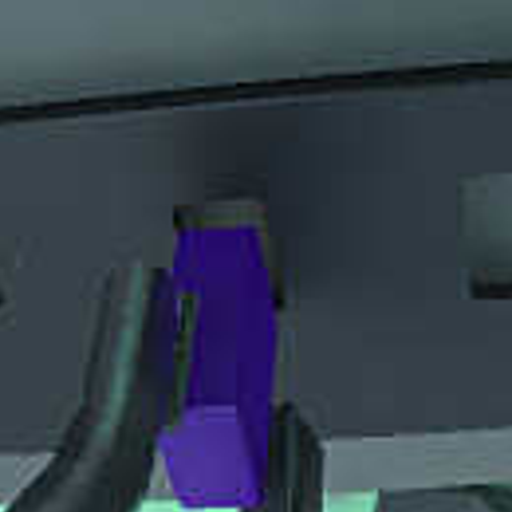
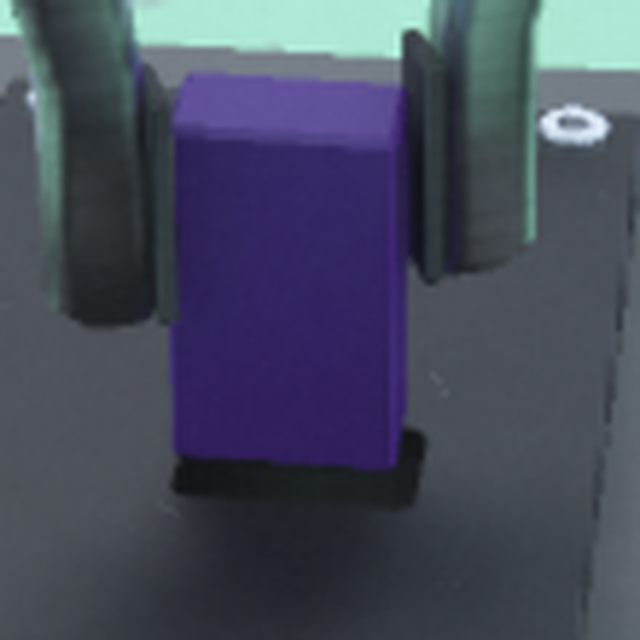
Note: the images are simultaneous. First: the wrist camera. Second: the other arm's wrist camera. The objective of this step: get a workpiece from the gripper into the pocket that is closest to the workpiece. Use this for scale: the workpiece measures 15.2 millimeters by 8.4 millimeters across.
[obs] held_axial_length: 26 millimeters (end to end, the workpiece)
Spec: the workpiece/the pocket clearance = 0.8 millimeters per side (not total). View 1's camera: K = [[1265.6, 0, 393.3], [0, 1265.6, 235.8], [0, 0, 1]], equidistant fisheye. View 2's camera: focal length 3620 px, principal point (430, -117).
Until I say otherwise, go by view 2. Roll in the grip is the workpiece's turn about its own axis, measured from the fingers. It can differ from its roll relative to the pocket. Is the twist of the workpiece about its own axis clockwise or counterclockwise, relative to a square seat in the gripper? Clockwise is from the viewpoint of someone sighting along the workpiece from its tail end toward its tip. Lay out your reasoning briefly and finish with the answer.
Across its tip, its midline runs from (189, 426) to (393, 441)
Square in the fingers, that would run from (190, 449) to (390, 418)
So it's rolled about 23° clockwise
Answer: Clockwise
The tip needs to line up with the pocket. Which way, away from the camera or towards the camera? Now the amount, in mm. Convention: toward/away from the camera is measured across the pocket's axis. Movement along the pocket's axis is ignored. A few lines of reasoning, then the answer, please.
View 2: tip at (290, 434), pocket at (300, 461)
View 1: tip at (230, 278), pocket at (229, 260)
Let g be the gap along the axis, d the offset away from view 2's camera, and s the offset to the right in view 2
s ≈ -0.6 mm
In view 2 it looks 1.9 mm out along the axis: 0.83 g + 0.56 d = 1.9
In view 1 it looks 0.3 mm across the axis (right is positive): -0.91 d - 0.42 s = 0.3
Solving: g = 2.3 mm, d = -0.1 mm
Answer: Away, 0.1 mm
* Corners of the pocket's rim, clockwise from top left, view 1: (169, 205), (262, 197), (286, 311), (200, 317)
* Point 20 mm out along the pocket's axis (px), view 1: (211, 398)
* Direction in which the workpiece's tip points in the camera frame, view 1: [0.00, -0.66, 0.75]
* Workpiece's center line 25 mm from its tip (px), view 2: (288, 111)
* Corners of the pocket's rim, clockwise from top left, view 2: (191, 413), (430, 429), (413, 512), (166, 494)
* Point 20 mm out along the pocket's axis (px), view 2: (297, 208)
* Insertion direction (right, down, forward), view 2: [-0.01, 0.91, 0.42]
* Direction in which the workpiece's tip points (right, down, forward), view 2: [-0.01, 0.91, 0.42]
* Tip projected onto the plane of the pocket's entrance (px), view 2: (291, 462)
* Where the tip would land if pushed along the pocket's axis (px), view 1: (232, 263)
